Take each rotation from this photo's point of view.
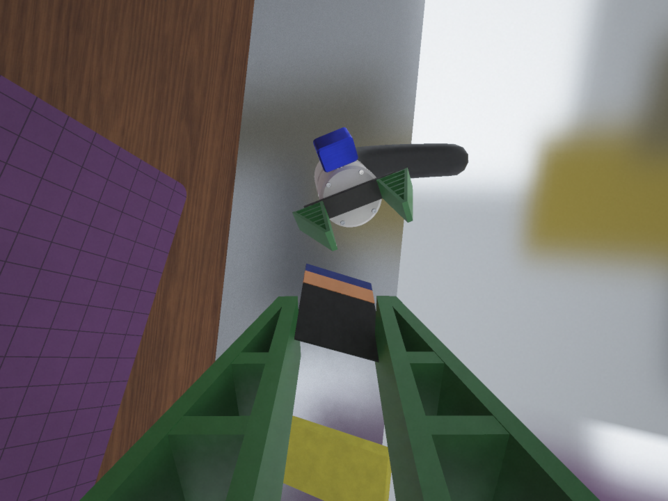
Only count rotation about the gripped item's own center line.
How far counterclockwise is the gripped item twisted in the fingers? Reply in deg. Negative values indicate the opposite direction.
-19.8
